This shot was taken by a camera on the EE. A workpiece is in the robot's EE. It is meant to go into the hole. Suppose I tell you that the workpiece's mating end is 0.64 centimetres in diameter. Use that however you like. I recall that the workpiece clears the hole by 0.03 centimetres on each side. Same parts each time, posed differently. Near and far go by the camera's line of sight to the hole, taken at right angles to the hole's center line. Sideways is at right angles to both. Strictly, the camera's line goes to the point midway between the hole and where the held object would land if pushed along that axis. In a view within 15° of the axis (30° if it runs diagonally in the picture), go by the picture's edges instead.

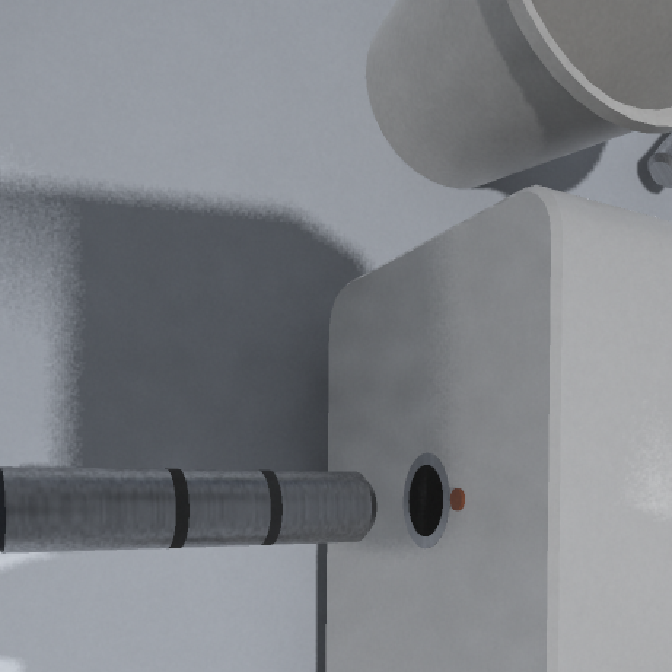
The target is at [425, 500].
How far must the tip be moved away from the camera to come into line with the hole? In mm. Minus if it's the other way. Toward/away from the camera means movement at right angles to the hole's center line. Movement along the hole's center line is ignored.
1
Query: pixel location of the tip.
[365, 506]

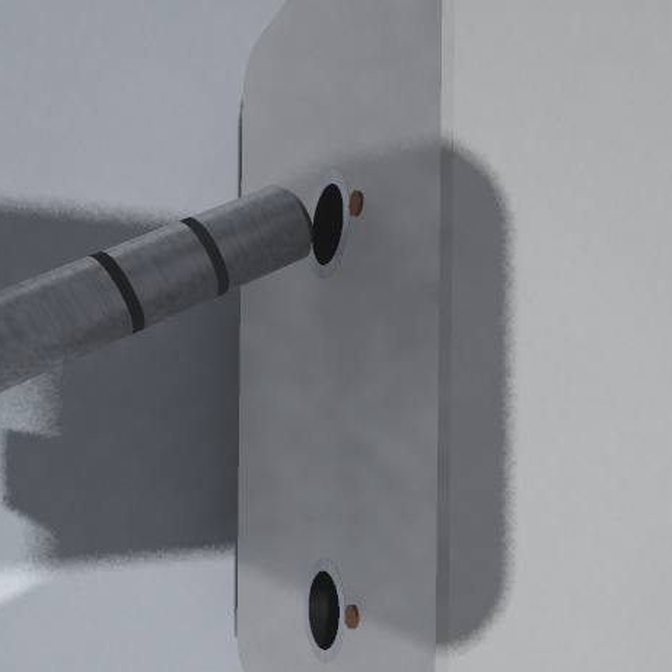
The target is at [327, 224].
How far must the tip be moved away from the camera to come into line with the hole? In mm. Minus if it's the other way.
0
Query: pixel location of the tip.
[297, 218]

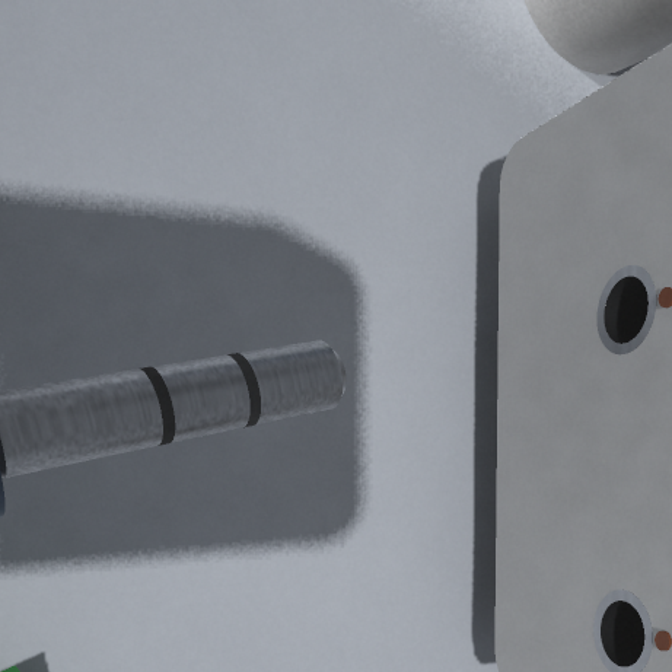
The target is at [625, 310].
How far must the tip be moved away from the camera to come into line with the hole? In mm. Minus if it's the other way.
-5
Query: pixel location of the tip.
[333, 373]

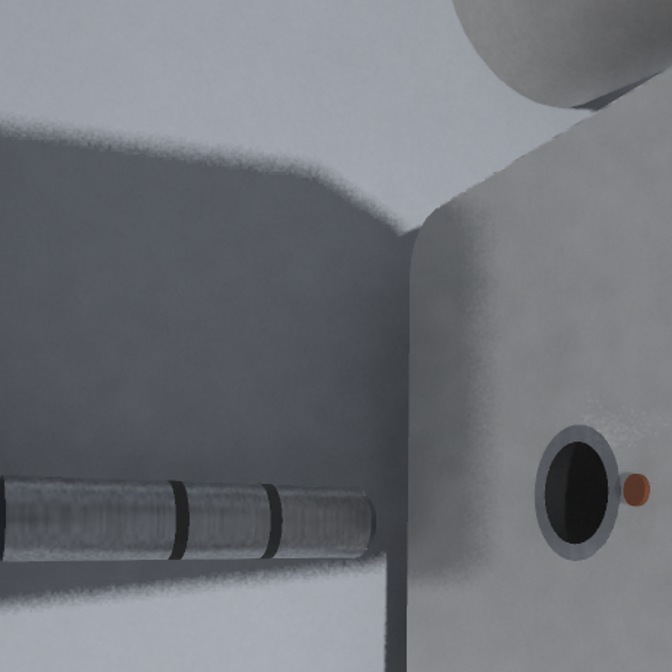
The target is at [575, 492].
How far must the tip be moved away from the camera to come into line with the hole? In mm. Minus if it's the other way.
-27
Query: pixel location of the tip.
[365, 522]

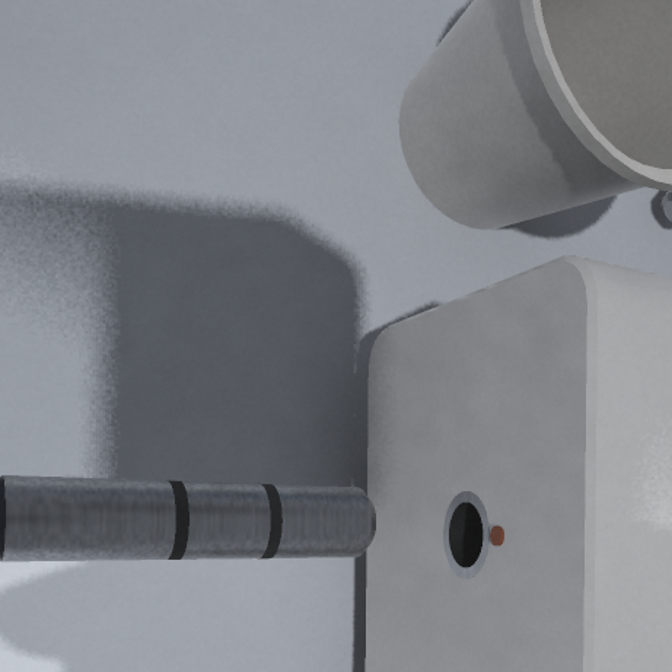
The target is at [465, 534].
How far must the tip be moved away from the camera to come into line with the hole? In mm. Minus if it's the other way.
6
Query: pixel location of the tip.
[365, 522]

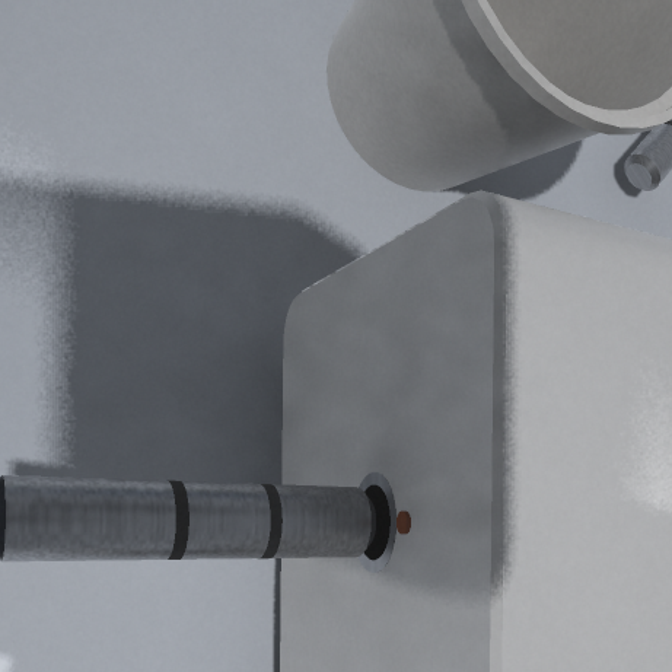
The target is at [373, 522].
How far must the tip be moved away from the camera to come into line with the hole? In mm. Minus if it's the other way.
0
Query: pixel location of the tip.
[365, 522]
